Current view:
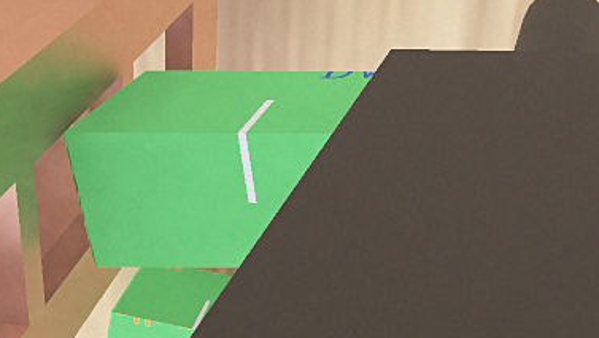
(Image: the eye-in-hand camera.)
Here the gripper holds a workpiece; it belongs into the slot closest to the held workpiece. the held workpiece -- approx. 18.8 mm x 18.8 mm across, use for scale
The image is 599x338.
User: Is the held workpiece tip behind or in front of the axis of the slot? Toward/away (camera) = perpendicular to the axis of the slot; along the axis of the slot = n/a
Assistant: Behind
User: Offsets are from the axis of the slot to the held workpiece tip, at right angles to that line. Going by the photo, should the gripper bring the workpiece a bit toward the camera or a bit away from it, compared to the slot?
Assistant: A bit toward the camera, 2 mm.
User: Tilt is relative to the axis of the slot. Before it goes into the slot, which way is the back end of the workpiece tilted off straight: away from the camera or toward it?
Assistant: The back end is tilted 9.7° toward the camera.
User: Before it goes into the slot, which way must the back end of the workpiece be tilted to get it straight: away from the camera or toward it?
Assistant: The back end must be tilted 9.7° away from the camera.
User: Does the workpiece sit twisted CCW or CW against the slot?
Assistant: It sits twisted 5.3° CW.
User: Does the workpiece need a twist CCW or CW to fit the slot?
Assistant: It needs a 5.3° twist CCW.
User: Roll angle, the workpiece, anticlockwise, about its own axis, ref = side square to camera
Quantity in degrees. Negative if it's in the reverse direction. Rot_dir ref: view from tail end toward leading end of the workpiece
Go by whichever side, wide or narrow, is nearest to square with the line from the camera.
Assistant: 29.3
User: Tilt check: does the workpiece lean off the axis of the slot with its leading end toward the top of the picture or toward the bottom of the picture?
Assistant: Down
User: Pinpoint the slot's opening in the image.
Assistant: [85, 184]
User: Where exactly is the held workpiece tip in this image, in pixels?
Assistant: [116, 163]
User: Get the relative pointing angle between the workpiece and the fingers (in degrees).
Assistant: 91.4 degrees
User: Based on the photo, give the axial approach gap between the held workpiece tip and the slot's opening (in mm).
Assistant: 2 mm
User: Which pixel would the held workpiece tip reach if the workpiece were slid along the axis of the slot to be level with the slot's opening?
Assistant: [97, 160]
